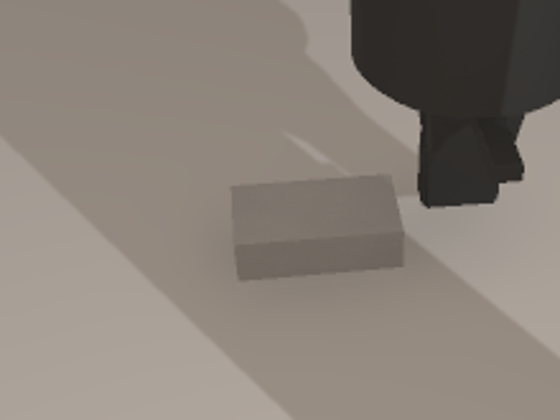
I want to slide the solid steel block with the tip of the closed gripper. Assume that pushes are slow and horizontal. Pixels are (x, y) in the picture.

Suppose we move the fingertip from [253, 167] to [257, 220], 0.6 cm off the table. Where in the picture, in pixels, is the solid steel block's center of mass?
[316, 226]

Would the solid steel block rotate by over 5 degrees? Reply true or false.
true
